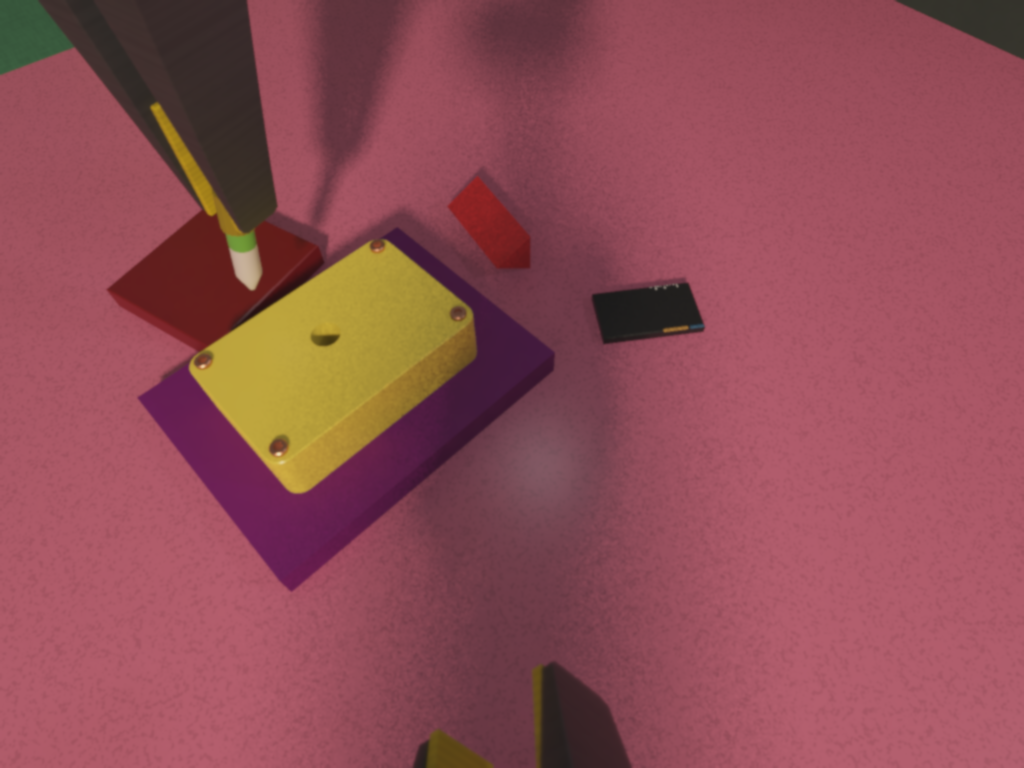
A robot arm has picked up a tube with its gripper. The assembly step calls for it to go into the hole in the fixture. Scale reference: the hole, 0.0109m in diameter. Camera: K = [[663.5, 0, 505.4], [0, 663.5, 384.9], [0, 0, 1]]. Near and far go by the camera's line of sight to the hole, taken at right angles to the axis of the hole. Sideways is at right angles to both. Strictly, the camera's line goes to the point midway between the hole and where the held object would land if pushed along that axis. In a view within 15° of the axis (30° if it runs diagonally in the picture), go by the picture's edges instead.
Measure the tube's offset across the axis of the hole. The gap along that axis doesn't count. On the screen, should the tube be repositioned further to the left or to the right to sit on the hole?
It should be repositioned further to the right.
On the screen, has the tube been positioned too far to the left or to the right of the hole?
It has been positioned too far to the left.
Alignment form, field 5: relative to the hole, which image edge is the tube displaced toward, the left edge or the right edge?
Left edge
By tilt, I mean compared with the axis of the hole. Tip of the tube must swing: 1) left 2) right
2
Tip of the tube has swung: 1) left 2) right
1
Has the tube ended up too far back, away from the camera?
Yes
